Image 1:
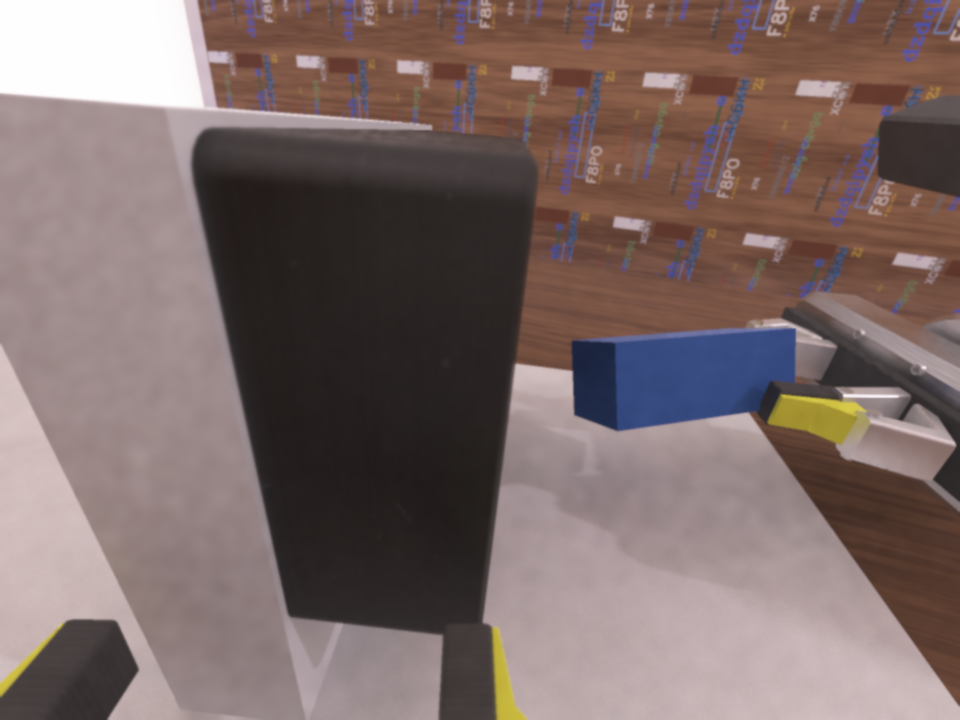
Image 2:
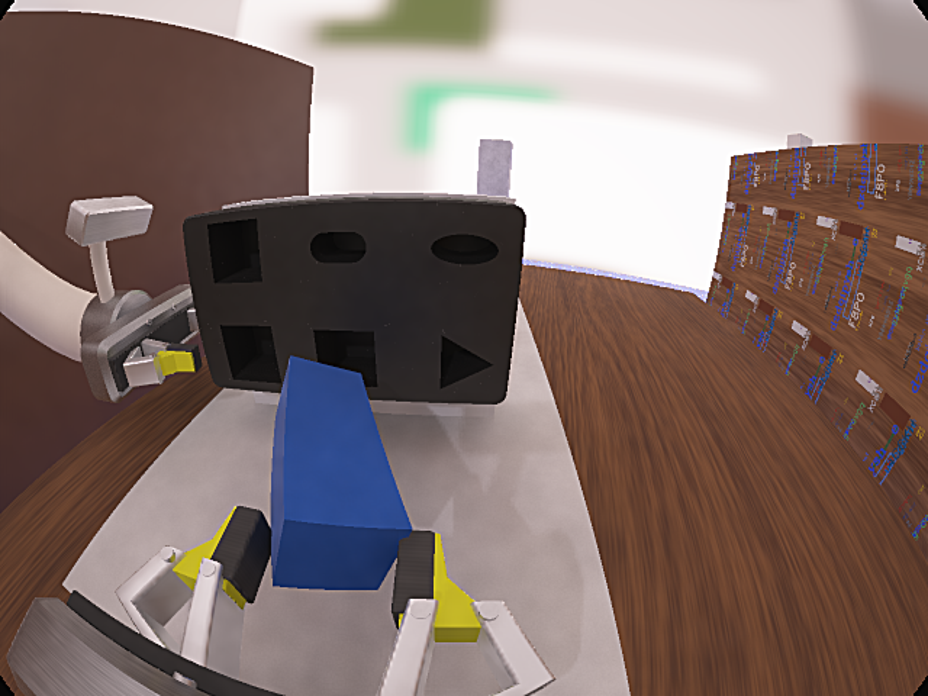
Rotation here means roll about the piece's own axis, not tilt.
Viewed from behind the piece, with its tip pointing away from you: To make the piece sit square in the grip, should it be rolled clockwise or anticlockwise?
Anticlockwise
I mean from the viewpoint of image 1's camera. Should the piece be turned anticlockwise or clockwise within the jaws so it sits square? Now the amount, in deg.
Clockwise, 23°
